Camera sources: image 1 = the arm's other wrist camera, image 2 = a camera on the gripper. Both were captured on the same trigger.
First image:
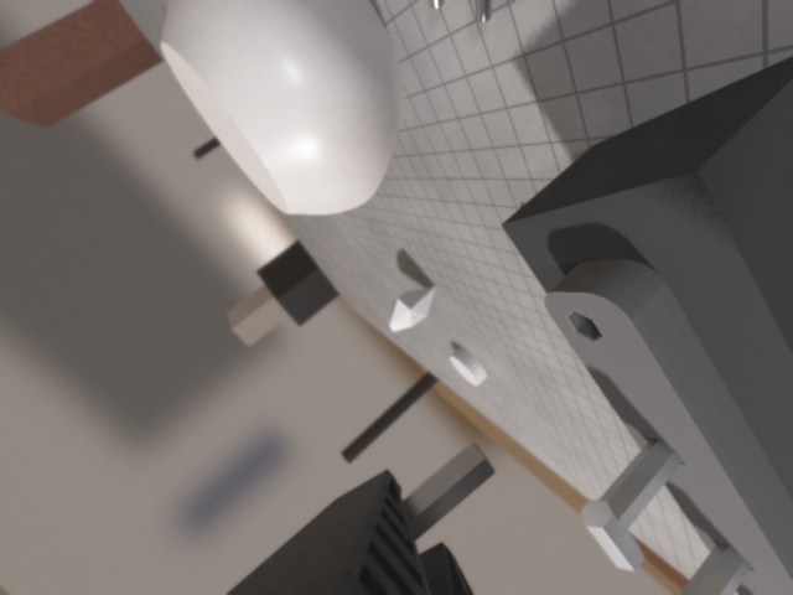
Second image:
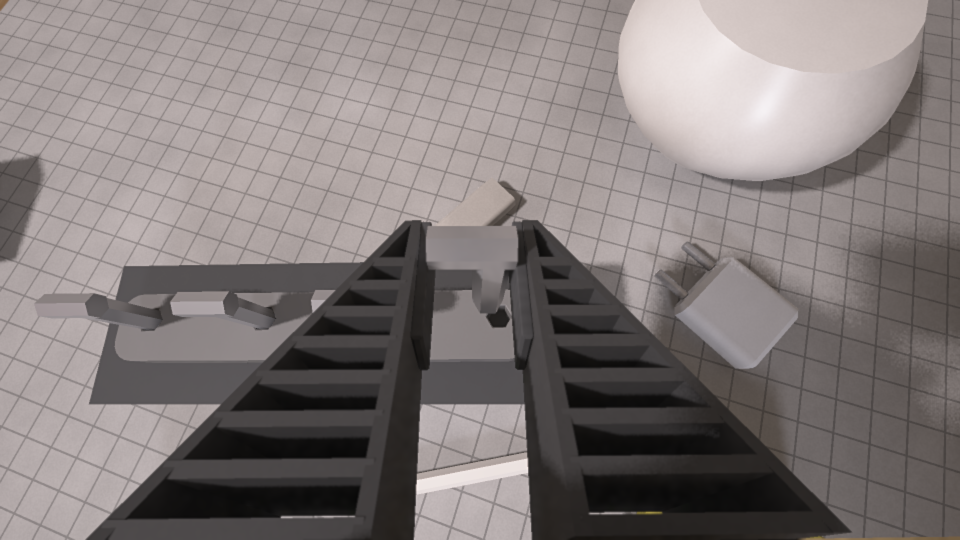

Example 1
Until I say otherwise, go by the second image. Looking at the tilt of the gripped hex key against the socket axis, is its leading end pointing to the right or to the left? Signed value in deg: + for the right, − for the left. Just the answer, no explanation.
-4
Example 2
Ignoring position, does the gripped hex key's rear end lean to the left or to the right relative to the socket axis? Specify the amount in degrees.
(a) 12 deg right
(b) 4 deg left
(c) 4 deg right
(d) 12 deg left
c
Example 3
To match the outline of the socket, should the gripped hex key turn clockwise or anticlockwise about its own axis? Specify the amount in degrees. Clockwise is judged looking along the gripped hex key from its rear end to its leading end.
clockwise, 1 deg
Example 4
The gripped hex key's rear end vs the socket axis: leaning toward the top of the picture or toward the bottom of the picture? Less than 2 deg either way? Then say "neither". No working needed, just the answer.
up
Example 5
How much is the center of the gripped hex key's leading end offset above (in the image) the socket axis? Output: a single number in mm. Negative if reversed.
-3
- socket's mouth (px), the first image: x=583, y=326
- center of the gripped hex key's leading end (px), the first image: x=484, y=456
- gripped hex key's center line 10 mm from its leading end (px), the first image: x=445, y=488
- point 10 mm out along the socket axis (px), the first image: x=554, y=355
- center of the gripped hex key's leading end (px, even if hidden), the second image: x=487, y=300
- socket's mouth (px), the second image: x=499, y=316
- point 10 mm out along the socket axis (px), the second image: x=499, y=310
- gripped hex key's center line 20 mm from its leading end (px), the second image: x=490, y=273
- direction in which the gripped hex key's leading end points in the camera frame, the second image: [-0.01, 0.35, 0.94]
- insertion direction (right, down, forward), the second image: [0.05, 0.28, 0.96]
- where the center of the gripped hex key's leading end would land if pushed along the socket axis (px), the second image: x=490, y=324
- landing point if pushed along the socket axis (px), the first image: x=599, y=337
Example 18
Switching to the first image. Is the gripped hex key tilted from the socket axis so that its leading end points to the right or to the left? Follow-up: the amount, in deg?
right, 5 deg
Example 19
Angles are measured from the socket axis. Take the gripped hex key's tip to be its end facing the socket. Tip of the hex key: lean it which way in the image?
Left
